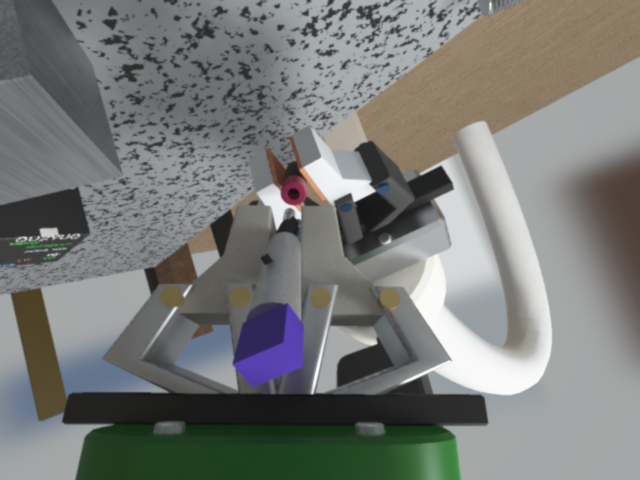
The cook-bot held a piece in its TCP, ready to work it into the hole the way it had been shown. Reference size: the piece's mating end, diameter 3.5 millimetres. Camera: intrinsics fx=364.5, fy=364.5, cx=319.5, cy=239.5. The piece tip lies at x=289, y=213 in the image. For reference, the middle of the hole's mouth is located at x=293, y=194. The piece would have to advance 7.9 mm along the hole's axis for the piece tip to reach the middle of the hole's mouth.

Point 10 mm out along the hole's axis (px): x=291, y=206
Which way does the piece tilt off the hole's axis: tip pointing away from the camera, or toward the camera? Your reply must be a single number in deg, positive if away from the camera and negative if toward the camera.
0
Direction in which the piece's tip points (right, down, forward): [-0.02, -0.46, 0.89]
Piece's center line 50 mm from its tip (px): x=272, y=327
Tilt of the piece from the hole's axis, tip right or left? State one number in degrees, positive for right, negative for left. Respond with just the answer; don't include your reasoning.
0
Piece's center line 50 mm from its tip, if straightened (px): x=270, y=328
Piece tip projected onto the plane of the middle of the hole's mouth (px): x=291, y=203
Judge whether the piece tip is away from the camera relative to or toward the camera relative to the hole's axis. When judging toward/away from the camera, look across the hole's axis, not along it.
Away
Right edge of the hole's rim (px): x=299, y=195
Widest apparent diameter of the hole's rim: 12 px
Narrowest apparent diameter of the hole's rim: 12 px
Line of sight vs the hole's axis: 21°
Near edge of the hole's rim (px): x=294, y=188
